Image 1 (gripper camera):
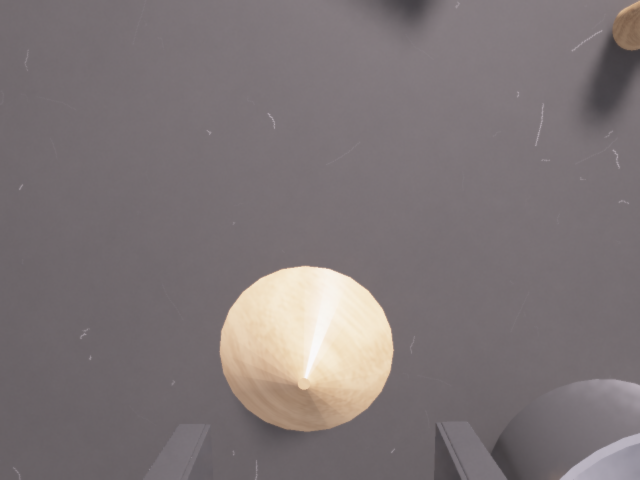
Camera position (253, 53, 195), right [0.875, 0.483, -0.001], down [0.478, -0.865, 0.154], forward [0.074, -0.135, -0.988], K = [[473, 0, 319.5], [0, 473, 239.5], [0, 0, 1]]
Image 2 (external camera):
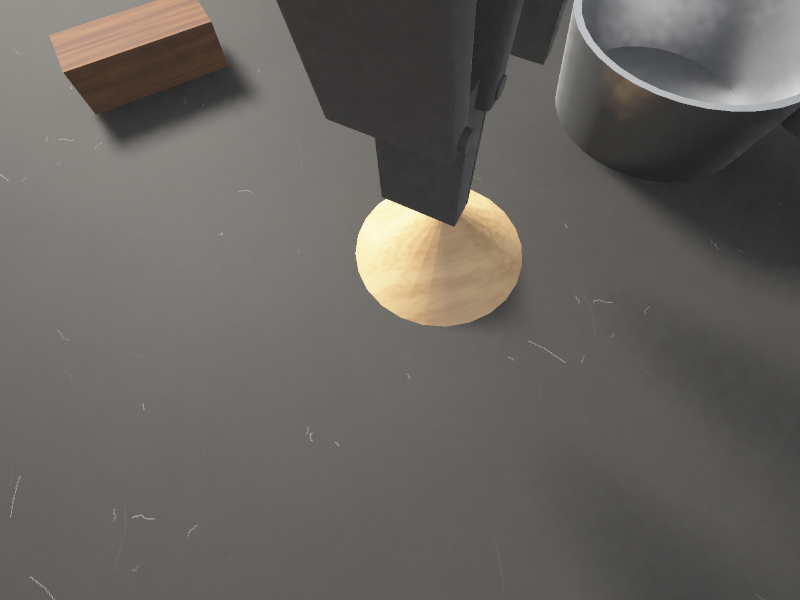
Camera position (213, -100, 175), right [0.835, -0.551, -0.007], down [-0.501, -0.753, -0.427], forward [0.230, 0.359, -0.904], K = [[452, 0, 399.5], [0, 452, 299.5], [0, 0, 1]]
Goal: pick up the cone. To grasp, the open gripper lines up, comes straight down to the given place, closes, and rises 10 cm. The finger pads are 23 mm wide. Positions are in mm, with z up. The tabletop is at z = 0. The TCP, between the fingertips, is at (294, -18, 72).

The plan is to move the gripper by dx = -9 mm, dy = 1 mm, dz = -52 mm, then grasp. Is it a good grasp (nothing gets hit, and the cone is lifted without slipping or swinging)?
No.

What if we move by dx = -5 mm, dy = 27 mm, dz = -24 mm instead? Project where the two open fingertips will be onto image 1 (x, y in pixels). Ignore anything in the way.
(251, 343) and (445, 341)

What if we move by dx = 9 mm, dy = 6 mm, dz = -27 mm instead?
(261, 409) and (446, 408)

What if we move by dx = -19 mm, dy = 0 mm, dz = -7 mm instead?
(160, 419) and (374, 417)

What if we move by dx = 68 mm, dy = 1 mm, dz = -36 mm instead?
(399, 479) and (570, 477)

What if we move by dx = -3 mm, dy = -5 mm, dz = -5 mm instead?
(199, 461) and (412, 459)

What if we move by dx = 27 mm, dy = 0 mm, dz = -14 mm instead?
(298, 471) and (496, 469)

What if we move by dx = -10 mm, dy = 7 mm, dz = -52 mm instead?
(227, 354) and (389, 352)
